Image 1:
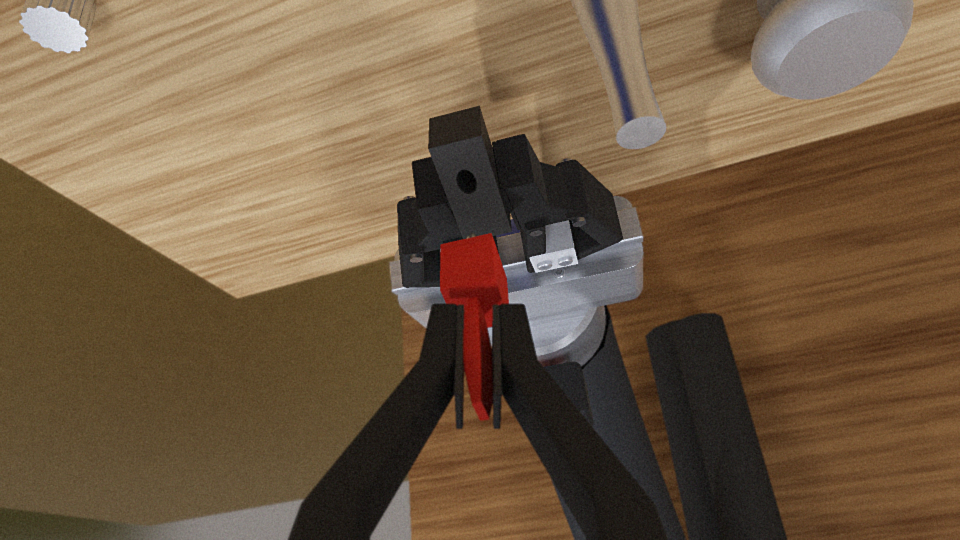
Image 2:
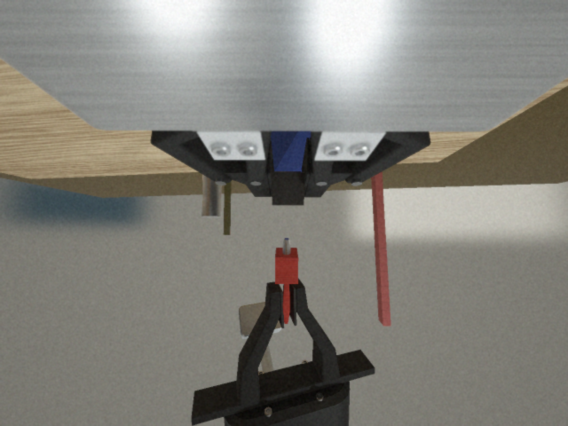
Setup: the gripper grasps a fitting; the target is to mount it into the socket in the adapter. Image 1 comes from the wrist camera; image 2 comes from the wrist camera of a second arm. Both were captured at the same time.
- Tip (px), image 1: (473, 239)
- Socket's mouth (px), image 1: (466, 181)
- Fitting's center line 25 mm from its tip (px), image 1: (476, 307)
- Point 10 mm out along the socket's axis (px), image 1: (467, 203)
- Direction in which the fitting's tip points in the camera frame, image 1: [-0.03, -0.70, 0.71]
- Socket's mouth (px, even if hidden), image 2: (288, 199)
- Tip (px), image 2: (286, 238)
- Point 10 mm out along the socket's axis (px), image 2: (288, 215)
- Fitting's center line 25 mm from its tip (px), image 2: (286, 277)
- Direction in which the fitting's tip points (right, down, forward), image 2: [0.00, -0.98, -0.19]
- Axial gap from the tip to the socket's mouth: 0.0237 m
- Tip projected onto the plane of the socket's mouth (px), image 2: (286, 199)
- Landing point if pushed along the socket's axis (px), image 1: (471, 186)
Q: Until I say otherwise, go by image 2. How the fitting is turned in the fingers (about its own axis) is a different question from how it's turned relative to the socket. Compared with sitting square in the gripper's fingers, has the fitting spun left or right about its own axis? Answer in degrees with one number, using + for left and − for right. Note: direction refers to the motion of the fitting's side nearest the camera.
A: 15
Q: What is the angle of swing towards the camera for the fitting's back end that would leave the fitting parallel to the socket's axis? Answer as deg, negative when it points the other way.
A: 0
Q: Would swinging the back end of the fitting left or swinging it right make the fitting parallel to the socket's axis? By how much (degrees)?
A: 0°
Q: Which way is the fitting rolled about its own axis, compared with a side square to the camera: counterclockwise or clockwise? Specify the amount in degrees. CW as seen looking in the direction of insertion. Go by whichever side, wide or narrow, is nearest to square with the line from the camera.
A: Can't tell exactly from this view: somewhere between 26° clockwise and 9° counterclockwise. A closer look or another angle would help.
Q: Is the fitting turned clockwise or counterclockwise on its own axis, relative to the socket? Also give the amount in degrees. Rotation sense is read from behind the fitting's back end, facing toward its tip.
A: 0°
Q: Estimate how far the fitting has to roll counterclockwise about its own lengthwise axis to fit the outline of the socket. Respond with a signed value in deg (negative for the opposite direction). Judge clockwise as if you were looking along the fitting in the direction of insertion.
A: 0
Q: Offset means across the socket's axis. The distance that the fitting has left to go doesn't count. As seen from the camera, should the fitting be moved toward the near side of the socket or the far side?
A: far
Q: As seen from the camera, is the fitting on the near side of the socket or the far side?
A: near
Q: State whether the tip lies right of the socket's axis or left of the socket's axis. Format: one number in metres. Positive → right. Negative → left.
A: -0.0009
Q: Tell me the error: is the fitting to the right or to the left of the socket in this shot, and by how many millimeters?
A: To the left, 0.9 millimeters
